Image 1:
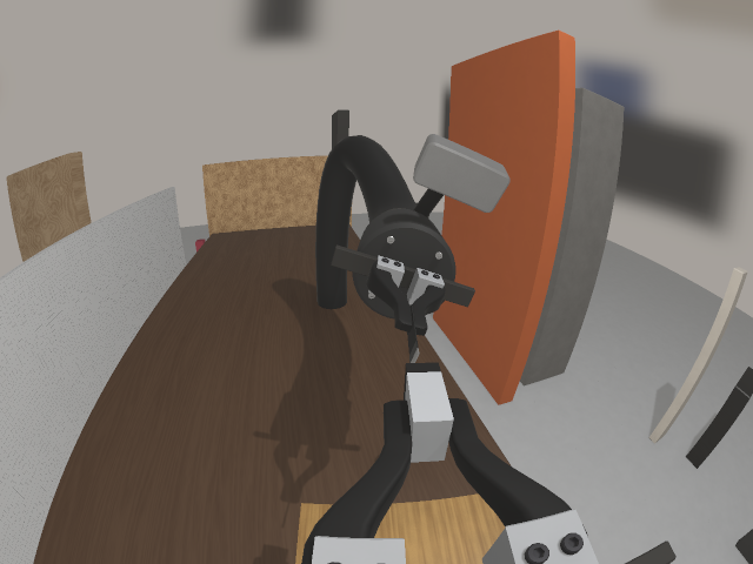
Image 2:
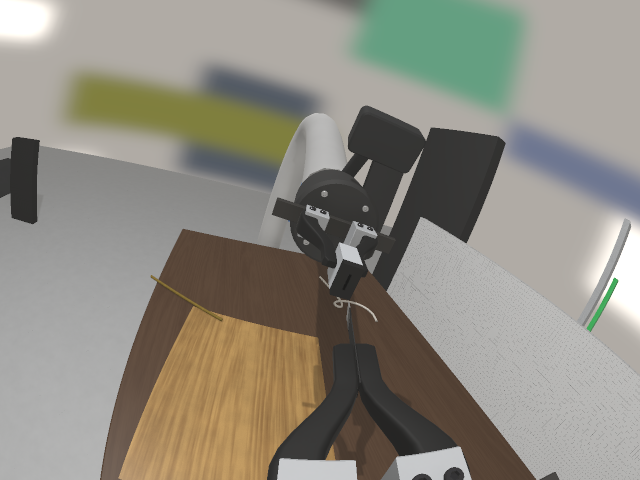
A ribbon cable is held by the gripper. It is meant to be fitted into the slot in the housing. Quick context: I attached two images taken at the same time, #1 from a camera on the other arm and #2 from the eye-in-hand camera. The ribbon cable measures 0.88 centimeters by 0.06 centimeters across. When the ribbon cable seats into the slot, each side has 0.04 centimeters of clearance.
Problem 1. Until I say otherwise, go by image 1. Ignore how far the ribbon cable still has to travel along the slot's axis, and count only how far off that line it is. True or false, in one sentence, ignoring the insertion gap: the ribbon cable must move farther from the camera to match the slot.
False, it must not move farther from the camera.

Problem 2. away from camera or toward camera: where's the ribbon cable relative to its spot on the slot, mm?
away from camera, 3.6 mm

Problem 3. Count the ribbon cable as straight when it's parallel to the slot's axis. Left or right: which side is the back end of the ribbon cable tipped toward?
Right

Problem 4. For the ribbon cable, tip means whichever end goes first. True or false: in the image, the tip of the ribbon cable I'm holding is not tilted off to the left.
False

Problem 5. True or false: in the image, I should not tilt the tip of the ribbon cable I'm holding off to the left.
True
